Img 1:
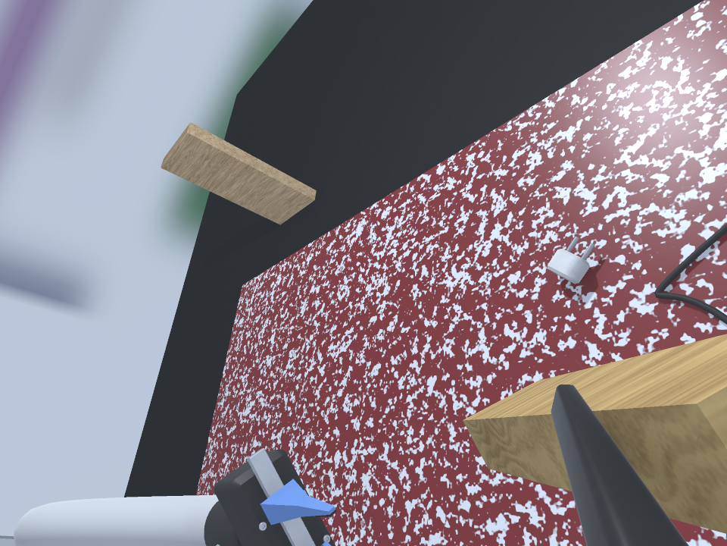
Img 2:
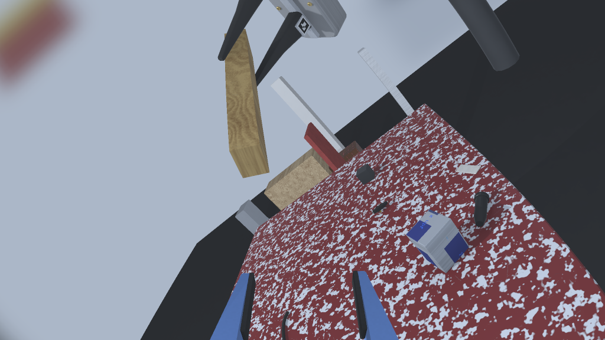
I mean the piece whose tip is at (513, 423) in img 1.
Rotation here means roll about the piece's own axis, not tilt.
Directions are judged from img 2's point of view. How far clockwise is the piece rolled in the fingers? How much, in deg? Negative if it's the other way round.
27

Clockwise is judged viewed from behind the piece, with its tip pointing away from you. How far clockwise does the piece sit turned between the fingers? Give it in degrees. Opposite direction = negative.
-27

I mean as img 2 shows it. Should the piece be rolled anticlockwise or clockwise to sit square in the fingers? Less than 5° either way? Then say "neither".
Anticlockwise

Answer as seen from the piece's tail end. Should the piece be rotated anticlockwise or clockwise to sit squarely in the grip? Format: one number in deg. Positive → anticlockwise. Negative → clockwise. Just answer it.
-27
